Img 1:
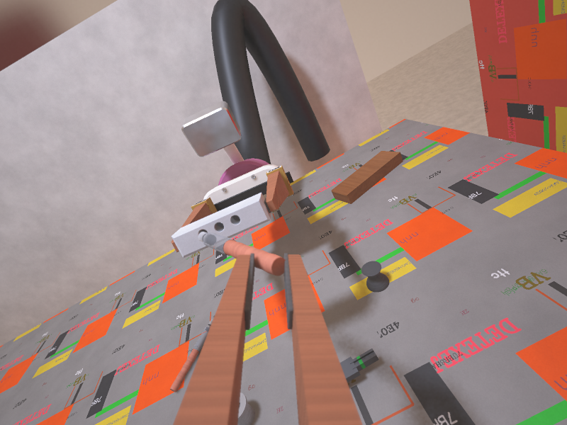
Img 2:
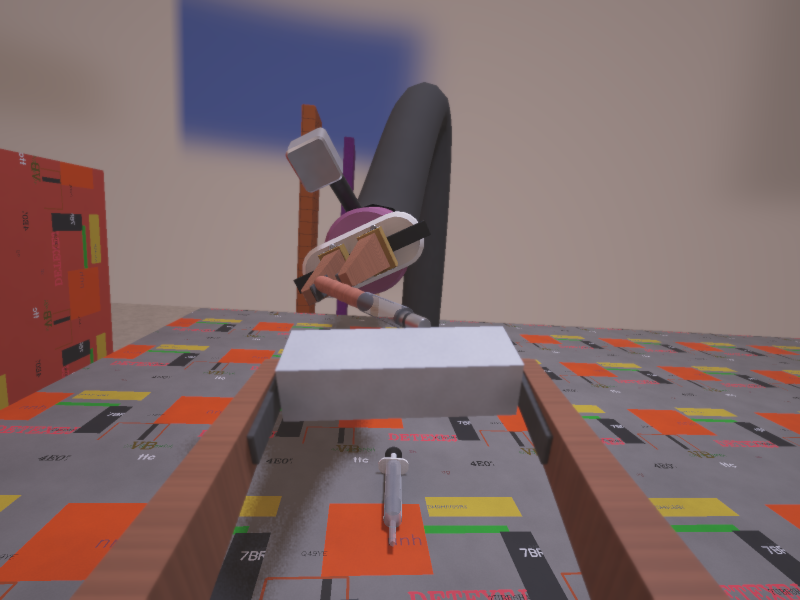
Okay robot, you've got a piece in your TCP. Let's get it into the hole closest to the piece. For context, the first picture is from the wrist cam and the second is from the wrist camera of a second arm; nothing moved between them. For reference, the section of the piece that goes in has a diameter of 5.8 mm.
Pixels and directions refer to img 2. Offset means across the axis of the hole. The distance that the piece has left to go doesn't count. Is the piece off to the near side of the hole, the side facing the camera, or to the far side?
near

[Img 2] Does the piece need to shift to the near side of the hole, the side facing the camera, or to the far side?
far

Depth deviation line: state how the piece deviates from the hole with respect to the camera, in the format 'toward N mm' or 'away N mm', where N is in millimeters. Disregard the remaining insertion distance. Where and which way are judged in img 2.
toward 1 mm

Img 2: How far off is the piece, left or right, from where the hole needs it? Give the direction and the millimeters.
2 mm left

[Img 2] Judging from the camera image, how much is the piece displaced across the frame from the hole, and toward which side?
2 mm toward the left

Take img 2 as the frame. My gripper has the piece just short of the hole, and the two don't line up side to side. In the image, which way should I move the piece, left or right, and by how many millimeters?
Right, 2 mm

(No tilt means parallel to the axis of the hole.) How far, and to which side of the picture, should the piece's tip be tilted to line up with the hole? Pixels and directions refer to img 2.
35° to the left
